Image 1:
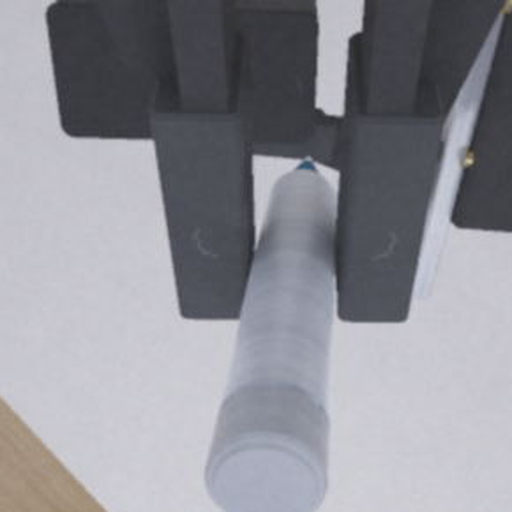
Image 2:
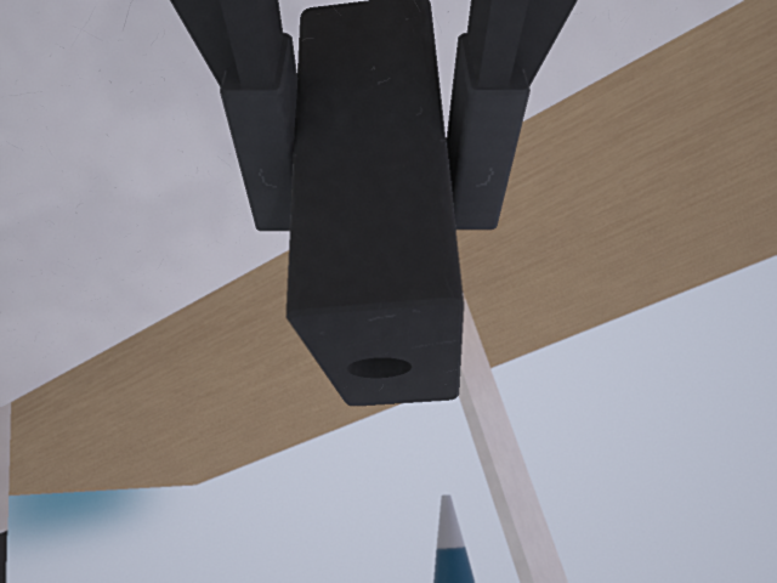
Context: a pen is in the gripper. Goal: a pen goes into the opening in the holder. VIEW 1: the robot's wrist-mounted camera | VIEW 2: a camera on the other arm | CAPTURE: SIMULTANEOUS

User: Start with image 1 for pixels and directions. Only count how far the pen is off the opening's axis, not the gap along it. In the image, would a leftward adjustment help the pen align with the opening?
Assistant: Yes
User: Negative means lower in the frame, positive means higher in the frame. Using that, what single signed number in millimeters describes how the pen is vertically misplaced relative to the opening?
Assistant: -10.4 mm
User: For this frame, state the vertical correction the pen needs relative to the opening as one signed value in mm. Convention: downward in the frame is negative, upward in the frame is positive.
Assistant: +10.4 mm
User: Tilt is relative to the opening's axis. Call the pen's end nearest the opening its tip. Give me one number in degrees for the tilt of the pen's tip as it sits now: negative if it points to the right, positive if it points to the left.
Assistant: -3°
